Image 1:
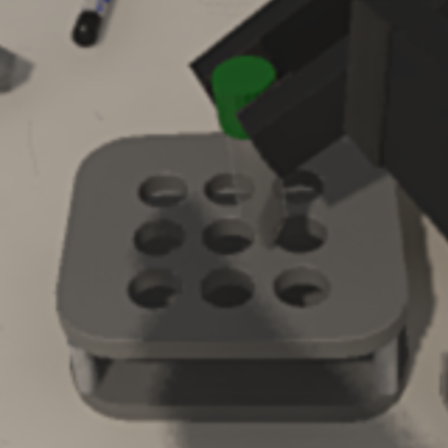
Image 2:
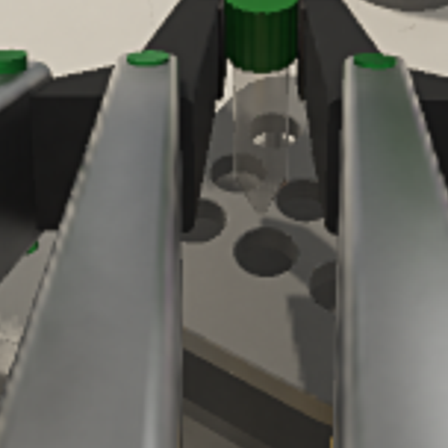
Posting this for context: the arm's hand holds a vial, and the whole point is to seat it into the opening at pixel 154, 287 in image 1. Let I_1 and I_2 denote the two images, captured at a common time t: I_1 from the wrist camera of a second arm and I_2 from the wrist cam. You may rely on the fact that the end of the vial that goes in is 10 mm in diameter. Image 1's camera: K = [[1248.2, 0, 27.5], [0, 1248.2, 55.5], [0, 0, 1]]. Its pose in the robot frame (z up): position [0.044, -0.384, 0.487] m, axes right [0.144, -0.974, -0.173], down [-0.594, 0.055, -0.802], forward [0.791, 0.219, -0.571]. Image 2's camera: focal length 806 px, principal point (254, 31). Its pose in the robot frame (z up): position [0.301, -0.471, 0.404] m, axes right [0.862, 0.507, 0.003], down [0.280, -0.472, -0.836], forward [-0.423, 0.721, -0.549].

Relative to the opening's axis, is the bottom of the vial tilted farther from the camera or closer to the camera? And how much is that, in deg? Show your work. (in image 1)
If it were straight, the vial would be seen about 45° from end-on
It's seen about 44° from end-on
Its back end leans 45 - 44 = 1° closer to the camera, so its bottom points farther from the camera
Answer: 1° farther
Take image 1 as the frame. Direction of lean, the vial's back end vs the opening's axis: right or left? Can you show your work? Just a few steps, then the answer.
Bottom at (267, 243)
30 mm back along its center line: (252, 142)
If it were straight, that would be at (257, 139)
The difference has a component of 5.7 px left
At about 4.92 px/mm, that's 5.7 / 4.92 = 1.2 mm
Its back end leans asin(1.2 / 30) = 2° that way, so its bottom points right
Answer: Left
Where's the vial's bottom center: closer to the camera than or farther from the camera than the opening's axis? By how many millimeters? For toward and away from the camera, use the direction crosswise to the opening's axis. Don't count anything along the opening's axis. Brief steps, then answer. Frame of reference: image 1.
Image 1: bottom at (267, 243), opening at (154, 287)
Image 2: bottom at (260, 209), opening at (274, 129)
Let g be the gap along the axis, d the offset away from image 1's camera, and s the offset to the right in image 1
s ≈ 25.5 mm
In image 1 it looks 5.7 mm out along the axis: 0.69 g + 0.72 d - 0.05 s = 5.7
In image 2 it looks -15.5 mm out along the axis: 0.76 g - 0.24 d - 0.6 s = -15.5
Solving: g = 2.1 mm, d = 7.6 mm
Answer: 7.6 mm farther
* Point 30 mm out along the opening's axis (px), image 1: (137, 185)
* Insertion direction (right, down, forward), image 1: [0.17, 0.80, 0.57]
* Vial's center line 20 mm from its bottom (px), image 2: (261, 127)
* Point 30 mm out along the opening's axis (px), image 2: (277, 16)
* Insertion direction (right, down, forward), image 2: [0.00, 0.84, 0.55]
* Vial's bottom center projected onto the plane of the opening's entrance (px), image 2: (260, 216)
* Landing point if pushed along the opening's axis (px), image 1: (267, 250)
